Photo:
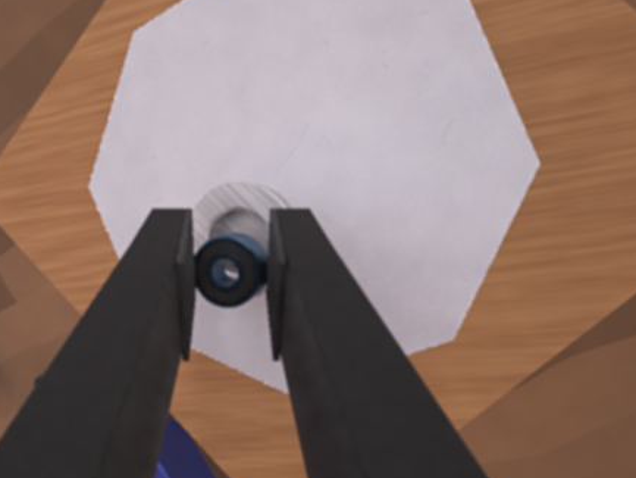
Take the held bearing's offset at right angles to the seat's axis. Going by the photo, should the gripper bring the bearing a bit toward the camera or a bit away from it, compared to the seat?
A bit away from the camera, 2 mm.

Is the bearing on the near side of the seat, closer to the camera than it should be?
Yes

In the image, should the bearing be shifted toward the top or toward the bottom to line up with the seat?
Toward the top
